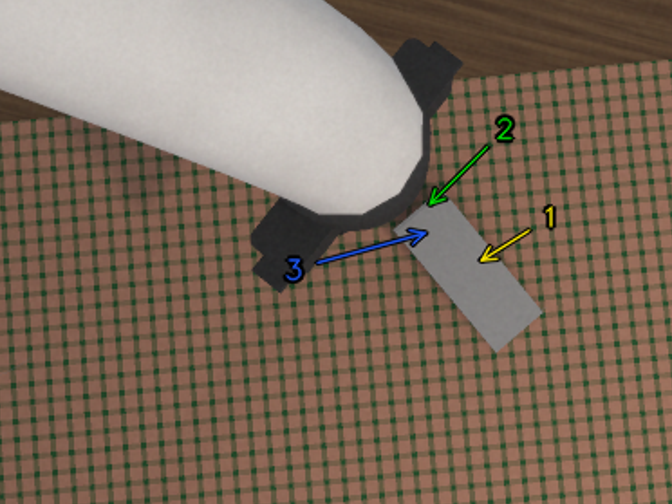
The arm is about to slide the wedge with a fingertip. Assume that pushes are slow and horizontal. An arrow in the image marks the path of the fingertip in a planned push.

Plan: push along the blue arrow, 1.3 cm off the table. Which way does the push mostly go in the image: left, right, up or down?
right

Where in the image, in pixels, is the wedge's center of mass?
(455, 256)

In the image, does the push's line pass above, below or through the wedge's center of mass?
Above it

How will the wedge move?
It slides, and turns clockwise by about 25° (seen from above).
